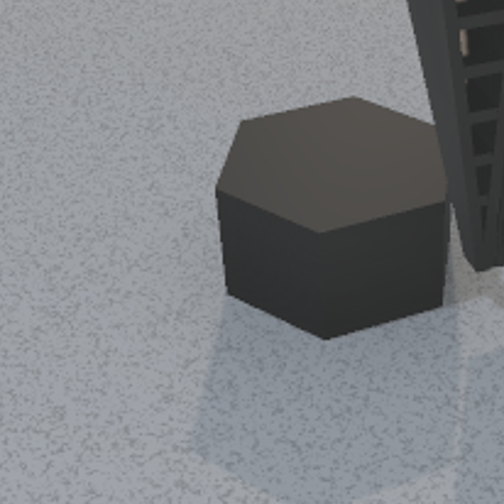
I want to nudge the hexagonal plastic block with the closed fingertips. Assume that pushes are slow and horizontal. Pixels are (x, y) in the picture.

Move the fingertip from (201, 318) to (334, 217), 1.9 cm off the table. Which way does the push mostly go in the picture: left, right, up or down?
right

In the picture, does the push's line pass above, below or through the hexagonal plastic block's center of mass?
Through it

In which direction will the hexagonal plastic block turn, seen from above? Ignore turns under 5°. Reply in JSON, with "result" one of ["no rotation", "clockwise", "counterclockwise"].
{"result": "no rotation"}
